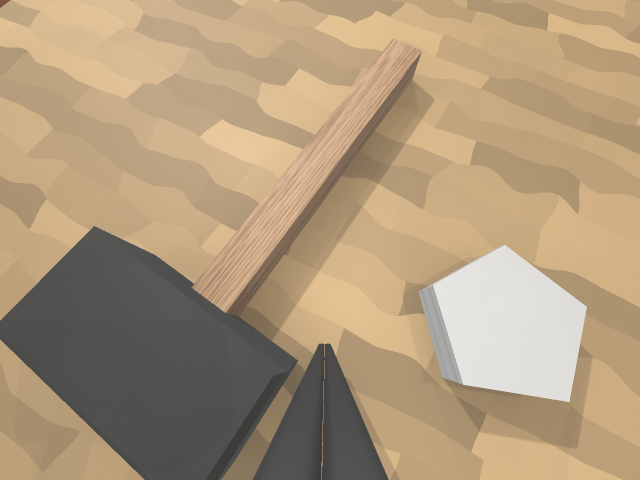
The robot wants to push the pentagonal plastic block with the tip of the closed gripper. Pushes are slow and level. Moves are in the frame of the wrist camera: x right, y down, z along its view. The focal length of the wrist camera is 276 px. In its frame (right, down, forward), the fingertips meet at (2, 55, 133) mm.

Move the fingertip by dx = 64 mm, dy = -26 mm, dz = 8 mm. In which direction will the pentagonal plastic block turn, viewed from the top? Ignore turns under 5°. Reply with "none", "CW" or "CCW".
CW

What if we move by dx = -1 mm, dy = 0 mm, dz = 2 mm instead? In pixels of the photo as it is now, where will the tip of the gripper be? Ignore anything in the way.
(321, 352)

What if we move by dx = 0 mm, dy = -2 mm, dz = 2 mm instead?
(324, 346)
